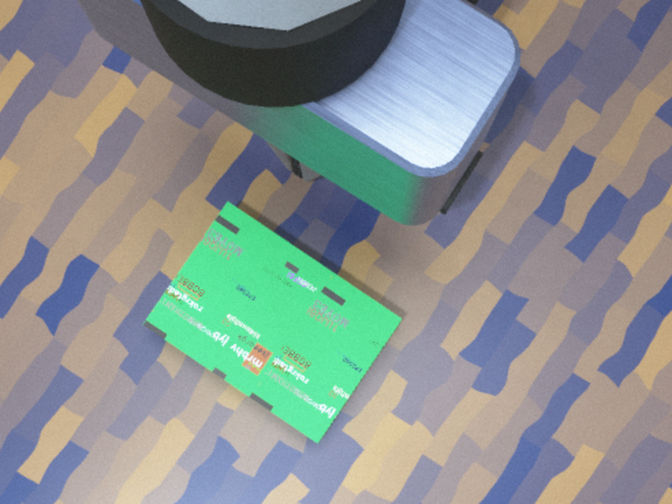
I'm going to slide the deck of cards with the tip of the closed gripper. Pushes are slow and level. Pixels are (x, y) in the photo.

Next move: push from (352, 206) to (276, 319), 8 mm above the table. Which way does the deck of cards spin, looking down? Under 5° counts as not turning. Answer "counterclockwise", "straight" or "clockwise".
straight
